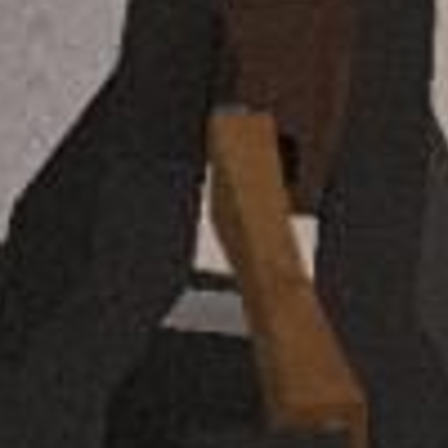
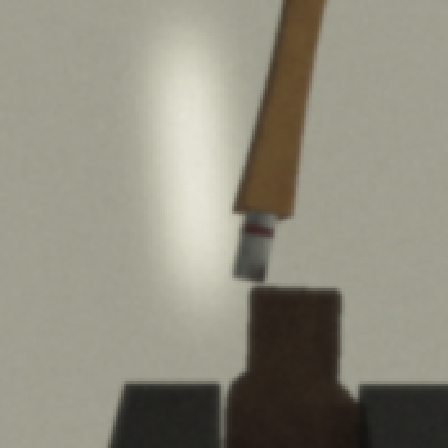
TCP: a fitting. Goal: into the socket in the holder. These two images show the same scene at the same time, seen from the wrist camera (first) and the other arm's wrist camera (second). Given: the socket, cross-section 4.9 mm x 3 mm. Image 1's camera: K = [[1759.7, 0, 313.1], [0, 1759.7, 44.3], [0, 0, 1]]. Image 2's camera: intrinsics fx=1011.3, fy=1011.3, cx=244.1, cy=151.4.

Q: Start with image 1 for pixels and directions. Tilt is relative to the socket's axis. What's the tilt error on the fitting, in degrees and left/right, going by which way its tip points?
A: 9° left
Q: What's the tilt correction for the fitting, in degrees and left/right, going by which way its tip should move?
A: 9° right
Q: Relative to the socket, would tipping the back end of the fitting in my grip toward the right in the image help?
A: No
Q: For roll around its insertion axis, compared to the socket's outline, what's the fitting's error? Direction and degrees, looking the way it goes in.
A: Counterclockwise 8°
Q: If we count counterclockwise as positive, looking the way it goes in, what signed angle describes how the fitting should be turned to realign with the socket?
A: -8°
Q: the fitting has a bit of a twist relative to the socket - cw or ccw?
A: ccw
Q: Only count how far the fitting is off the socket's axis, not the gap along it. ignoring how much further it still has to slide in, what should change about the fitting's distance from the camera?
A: make it farther
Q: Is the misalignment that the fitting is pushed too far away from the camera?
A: No
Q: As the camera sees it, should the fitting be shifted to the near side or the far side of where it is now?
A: the far side
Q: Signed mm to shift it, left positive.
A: -3.7 mm
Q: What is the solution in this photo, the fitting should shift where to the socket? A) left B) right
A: B
